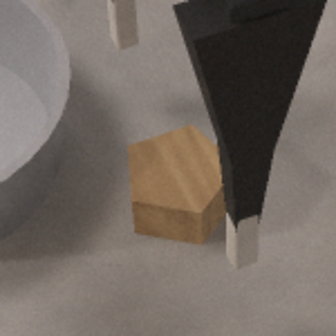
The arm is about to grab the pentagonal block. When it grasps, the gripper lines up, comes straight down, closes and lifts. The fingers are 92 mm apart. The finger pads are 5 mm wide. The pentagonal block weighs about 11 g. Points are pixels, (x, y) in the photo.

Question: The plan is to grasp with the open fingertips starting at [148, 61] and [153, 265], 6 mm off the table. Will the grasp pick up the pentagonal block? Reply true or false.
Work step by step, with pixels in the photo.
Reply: Way in: clear.
The fingers overlap it by 12 mm from their tips.
Width at the pads: 27 mm
Once gripped, the pads press on it about 20° from head-on.
Weight: about 11 g
Center of mass: [179, 185], 10 mm horizontally from the middle of where it's gripped
The pads can hold that.
Answer: true
